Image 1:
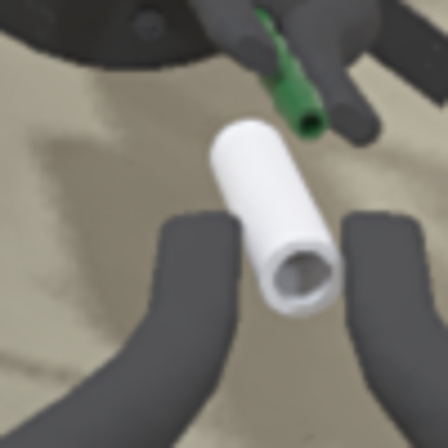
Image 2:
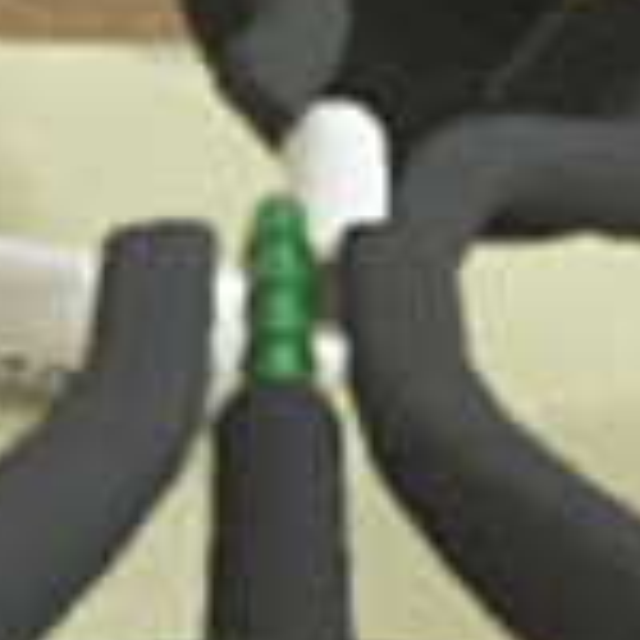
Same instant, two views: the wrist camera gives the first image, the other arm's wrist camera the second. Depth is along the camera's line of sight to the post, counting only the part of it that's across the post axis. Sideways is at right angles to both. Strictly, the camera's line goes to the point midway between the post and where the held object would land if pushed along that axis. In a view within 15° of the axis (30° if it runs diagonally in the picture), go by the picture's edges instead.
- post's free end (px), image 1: [310, 124]
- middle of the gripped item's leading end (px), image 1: [247, 155]
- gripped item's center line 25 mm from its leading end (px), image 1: [301, 274]
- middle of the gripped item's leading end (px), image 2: [334, 293]
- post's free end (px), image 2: [278, 218]
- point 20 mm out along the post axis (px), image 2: [278, 103]
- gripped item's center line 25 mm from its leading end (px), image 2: [332, 153]
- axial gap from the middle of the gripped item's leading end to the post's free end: 0.1 cm
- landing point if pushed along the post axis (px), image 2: [334, 301]
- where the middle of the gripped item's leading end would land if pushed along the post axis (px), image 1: [244, 150]
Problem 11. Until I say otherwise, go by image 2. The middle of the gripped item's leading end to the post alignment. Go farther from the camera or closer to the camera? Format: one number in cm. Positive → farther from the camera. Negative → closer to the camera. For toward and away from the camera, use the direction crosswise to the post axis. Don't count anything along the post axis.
-0.6
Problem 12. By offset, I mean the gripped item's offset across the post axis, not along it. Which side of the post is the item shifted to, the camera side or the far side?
The far side, 6 mm.
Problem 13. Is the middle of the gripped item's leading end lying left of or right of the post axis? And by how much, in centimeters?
right, 0.3 cm
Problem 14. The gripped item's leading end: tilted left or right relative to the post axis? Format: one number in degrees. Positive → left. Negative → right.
+0.7
